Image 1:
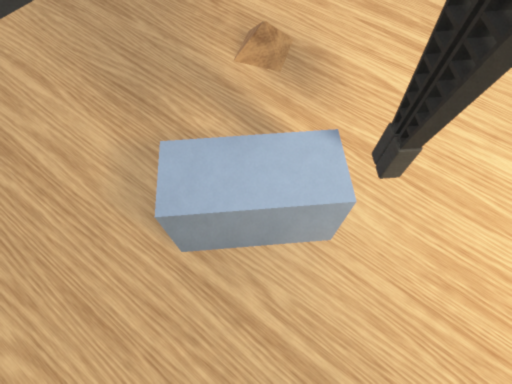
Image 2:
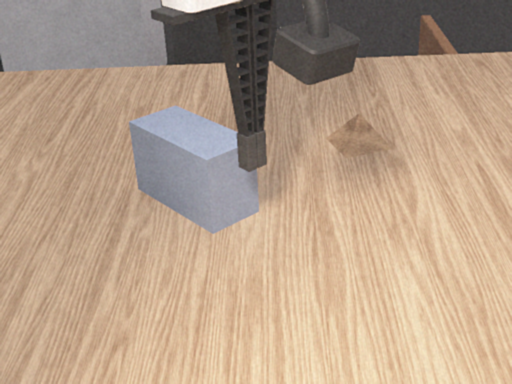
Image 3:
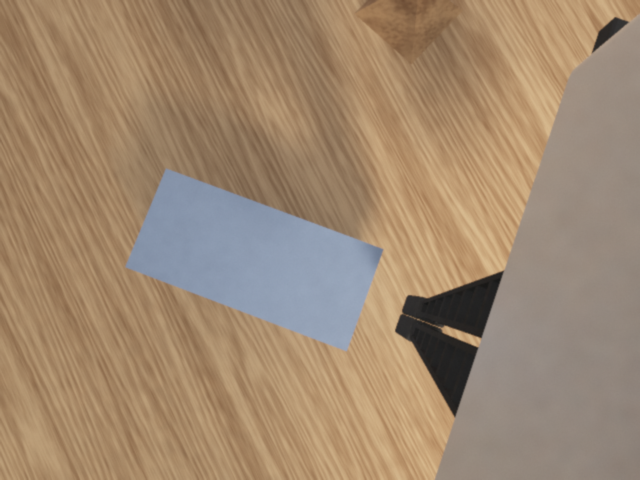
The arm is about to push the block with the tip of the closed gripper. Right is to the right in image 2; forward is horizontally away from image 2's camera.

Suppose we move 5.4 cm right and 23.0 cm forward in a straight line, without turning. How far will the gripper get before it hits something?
About 3.1 cm
